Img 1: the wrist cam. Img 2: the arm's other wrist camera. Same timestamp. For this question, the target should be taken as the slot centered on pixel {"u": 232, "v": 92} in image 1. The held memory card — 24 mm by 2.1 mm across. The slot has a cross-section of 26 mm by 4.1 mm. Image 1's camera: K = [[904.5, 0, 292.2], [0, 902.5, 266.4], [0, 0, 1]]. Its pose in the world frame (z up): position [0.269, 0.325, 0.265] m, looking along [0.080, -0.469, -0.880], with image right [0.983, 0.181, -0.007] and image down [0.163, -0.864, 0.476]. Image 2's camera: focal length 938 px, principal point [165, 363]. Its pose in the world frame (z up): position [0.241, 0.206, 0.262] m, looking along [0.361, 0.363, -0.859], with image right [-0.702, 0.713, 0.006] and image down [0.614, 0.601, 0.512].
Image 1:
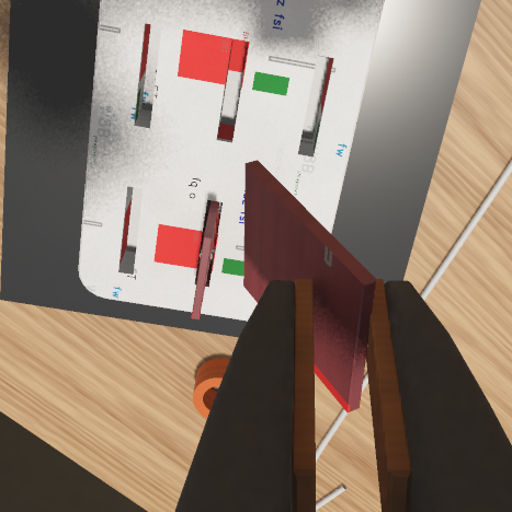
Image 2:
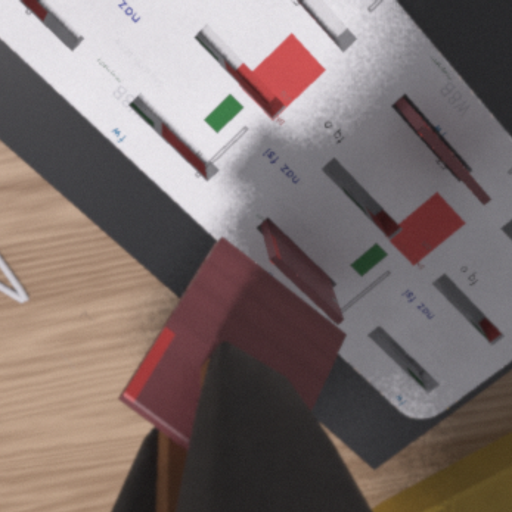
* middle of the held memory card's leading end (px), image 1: [249, 225]
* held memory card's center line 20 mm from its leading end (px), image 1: [315, 299]
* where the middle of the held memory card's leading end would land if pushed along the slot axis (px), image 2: [239, 119]
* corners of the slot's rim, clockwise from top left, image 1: [231, 39], [248, 42], [232, 142], [216, 140]
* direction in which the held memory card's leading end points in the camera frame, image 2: [0.43, -0.71, 0.56]
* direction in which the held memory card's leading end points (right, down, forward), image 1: [-0.50, -0.56, 0.66]
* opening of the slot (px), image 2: [240, 72]
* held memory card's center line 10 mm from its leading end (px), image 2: [257, 334]
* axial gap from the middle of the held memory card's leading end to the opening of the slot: 87.6 mm
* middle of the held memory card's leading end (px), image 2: [282, 288]
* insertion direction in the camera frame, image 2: [-0.01, -0.51, 0.86]
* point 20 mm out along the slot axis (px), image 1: [226, 119]
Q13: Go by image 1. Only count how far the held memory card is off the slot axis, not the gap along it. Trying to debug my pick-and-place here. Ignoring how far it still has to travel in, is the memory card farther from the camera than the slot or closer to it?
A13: Closer
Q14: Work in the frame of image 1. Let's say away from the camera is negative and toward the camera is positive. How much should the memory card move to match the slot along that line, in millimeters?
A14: -7.4 mm
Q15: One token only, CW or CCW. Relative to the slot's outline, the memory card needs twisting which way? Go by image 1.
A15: CW
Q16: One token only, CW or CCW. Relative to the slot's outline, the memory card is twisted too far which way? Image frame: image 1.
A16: CCW
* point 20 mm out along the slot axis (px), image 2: [248, 96]
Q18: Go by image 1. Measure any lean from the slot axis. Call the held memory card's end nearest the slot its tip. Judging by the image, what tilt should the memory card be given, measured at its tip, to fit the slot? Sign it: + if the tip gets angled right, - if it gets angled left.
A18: 32°
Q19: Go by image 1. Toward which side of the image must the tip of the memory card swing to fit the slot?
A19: Right
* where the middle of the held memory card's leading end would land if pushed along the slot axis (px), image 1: [267, 68]
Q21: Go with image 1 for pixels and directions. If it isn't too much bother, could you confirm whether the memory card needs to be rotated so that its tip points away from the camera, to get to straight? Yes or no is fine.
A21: Yes
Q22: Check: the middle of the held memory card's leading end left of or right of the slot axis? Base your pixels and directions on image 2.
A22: left
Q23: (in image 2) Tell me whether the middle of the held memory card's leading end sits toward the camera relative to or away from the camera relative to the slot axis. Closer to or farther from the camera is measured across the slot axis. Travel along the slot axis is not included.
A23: away
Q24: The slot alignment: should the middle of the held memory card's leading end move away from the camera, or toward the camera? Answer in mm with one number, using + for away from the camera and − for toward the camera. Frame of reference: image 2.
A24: -10.0
